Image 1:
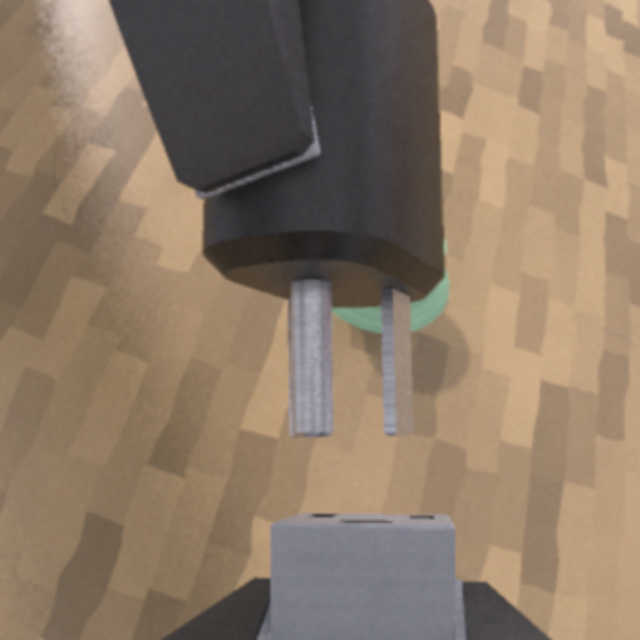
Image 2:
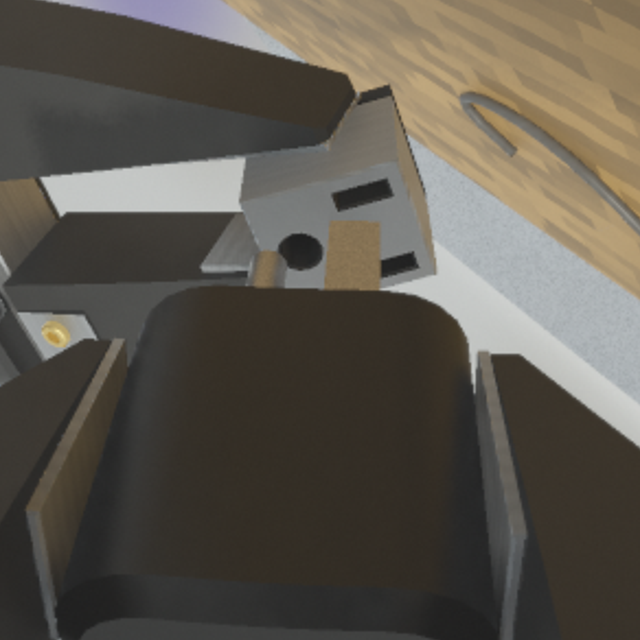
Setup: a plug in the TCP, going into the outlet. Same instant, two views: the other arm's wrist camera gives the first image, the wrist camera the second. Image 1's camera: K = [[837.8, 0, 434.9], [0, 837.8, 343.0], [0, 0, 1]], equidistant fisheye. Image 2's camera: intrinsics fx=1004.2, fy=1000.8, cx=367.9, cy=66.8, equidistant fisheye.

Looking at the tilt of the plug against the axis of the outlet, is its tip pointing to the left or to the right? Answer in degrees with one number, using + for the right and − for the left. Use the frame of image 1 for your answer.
2.1
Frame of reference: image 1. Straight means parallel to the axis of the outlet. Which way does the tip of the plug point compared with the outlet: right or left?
Right
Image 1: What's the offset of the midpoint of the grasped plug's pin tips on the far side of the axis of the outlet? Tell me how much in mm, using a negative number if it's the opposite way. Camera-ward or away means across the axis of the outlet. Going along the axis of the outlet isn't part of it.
-2
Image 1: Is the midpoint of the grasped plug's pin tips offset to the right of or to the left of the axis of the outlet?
left
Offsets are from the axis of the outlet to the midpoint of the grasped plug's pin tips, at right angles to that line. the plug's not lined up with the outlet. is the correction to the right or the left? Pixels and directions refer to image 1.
to the right
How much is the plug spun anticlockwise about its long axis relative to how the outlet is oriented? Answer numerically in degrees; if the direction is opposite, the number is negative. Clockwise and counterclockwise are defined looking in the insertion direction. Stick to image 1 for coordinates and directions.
-18.1
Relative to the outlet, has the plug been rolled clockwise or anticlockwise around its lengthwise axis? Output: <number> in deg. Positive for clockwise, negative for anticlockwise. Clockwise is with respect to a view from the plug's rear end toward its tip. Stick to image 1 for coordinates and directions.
18.1
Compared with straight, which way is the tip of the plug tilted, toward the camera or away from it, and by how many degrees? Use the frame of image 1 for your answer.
Away from the camera, 1.8°
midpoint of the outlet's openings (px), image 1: (369, 518)
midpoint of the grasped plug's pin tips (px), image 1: (334, 437)
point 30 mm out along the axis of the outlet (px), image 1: (372, 276)
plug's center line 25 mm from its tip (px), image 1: (332, 232)
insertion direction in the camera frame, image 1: [-0.01, 0.99, -0.15]
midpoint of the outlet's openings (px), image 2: (340, 241)
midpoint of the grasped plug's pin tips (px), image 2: (314, 264)
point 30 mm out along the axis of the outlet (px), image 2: (342, 390)
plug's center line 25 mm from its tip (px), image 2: (301, 395)
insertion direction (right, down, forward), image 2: [-0.03, -0.42, 0.91]
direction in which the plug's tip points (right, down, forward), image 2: [0.01, -0.40, 0.92]
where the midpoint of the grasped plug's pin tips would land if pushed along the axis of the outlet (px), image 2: (315, 222)
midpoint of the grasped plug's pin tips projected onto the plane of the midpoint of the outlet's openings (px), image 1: (333, 519)
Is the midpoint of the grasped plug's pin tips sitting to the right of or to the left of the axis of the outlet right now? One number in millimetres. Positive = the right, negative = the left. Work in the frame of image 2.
-3
